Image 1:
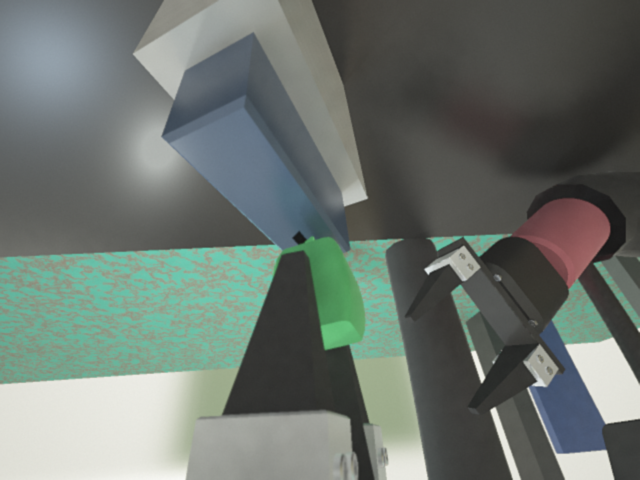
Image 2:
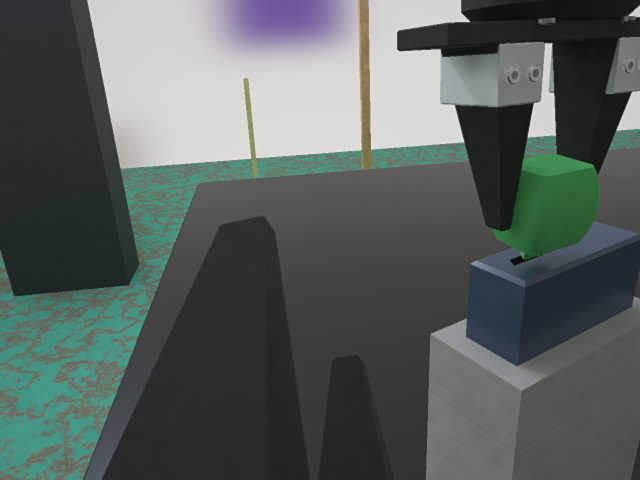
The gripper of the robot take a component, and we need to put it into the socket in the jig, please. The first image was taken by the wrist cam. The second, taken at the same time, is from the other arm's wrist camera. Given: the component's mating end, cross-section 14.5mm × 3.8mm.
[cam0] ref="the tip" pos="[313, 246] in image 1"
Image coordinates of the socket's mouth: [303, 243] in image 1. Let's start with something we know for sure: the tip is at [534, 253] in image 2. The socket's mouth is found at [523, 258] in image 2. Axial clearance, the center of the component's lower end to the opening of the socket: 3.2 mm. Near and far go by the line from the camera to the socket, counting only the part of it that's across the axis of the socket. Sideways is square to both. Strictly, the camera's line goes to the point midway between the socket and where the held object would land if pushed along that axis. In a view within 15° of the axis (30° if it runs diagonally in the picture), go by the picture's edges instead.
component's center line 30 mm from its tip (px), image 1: [325, 325]
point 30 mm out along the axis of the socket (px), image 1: [307, 319]
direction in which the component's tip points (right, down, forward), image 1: [-0.13, -0.81, 0.57]
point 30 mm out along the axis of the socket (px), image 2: [531, 180]
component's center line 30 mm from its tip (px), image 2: [547, 175]
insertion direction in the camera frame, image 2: [0.05, 0.93, 0.37]
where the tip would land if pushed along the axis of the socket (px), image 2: [533, 261]
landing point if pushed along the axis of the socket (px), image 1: [313, 239]
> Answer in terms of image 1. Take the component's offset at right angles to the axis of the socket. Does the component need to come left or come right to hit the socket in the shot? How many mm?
Left, 3.9 mm
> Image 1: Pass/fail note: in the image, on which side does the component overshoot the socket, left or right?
Right
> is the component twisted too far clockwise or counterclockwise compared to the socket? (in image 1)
clockwise
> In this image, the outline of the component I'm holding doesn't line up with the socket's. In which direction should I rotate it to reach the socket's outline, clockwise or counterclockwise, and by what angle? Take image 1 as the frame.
Counterclockwise, 6°.
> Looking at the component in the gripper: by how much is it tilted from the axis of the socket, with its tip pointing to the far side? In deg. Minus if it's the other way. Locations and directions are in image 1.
1
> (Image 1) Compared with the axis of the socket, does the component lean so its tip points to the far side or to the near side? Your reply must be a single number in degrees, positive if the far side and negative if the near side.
1
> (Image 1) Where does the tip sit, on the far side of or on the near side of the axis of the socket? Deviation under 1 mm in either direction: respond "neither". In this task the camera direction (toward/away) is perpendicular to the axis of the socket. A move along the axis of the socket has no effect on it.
near side
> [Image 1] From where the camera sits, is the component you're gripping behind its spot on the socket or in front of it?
In front
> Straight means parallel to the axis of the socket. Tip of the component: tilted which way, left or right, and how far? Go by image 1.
4° to the left
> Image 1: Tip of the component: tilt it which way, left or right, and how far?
4° to the right
